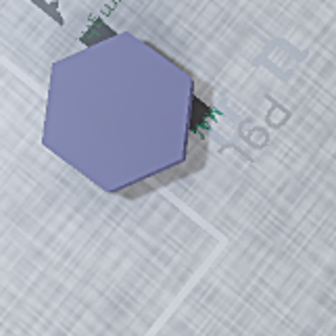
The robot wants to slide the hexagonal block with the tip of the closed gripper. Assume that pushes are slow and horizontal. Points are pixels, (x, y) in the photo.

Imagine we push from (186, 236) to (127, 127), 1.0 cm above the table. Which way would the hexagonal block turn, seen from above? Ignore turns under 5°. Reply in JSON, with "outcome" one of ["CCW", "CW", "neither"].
{"outcome": "neither"}
